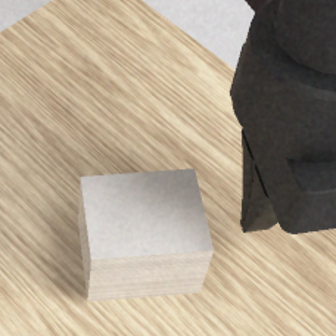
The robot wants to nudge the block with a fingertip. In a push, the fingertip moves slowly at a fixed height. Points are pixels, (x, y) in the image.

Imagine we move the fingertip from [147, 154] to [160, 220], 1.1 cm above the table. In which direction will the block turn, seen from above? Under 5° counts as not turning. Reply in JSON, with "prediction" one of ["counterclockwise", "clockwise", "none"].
{"prediction": "clockwise"}
